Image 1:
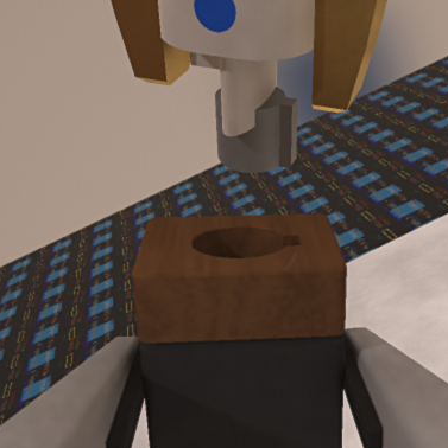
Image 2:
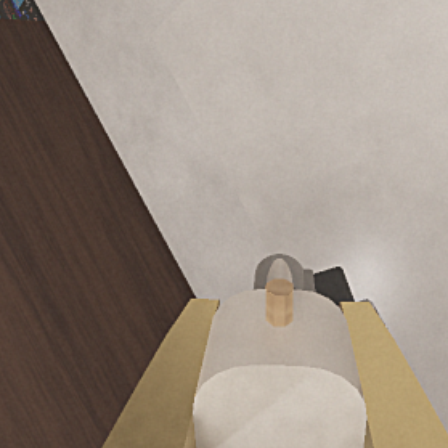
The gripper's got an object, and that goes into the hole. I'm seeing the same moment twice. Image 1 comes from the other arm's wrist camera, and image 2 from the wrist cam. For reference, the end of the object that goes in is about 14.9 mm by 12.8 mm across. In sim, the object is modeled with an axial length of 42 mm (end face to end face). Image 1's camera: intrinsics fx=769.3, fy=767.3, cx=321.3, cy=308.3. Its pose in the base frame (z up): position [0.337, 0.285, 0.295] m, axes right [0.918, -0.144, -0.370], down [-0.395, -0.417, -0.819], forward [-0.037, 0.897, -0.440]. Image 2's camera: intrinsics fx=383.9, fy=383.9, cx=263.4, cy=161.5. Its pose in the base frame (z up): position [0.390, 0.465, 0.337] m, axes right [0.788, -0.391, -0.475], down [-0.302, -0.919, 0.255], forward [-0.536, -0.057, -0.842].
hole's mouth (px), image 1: (240, 240)
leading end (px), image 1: (251, 157)
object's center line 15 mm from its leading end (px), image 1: (250, 82)
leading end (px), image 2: (279, 273)
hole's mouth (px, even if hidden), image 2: (314, 379)
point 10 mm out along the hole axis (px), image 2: (314, 405)
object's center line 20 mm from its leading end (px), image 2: (279, 332)
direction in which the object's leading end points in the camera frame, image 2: [0.04, -0.34, 0.94]
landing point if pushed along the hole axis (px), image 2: (281, 266)
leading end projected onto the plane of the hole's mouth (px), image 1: (252, 182)

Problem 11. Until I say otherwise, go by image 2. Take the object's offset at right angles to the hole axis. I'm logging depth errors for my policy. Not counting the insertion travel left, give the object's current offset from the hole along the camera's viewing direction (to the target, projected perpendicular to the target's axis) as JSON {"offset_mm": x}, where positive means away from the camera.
{"offset_mm": -31.4}

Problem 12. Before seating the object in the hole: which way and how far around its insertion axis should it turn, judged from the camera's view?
counterclockwise 22°

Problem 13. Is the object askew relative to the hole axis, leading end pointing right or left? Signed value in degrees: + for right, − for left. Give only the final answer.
-6

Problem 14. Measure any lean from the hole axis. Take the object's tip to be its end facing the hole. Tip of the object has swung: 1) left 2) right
1

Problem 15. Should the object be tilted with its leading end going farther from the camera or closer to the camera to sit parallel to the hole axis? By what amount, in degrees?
13 deg farther
